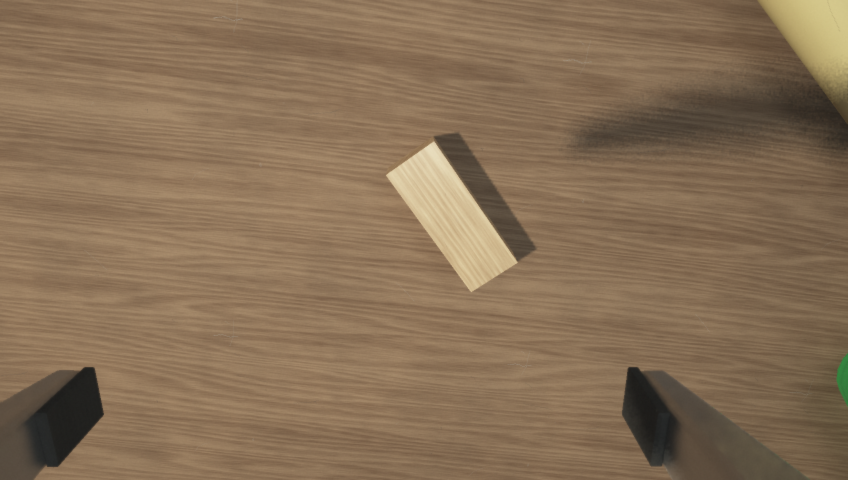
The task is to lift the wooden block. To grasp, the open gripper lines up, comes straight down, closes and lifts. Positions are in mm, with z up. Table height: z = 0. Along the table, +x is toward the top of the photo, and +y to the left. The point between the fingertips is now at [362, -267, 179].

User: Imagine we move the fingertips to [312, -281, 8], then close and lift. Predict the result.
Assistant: A finger catches its edge, and pushes it aside.
